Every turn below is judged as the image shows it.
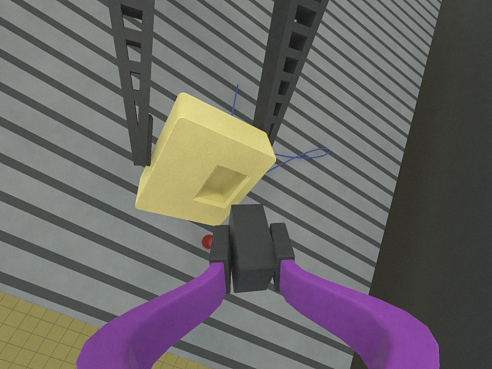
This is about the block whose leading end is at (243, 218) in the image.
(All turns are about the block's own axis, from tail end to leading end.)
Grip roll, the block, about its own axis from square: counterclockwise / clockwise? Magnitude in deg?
8.6° clockwise

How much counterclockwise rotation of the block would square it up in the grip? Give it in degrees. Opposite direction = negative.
8.6
